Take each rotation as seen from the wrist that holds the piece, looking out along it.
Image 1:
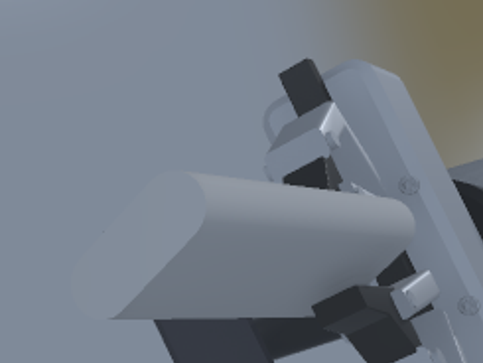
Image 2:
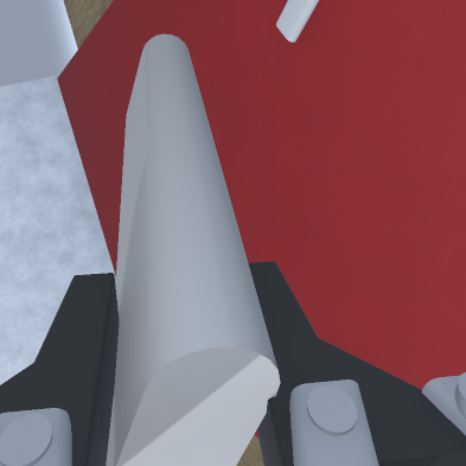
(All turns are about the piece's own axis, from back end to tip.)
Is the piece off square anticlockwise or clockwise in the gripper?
clockwise
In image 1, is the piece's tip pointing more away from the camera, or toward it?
toward
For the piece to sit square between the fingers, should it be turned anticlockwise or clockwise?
anticlockwise
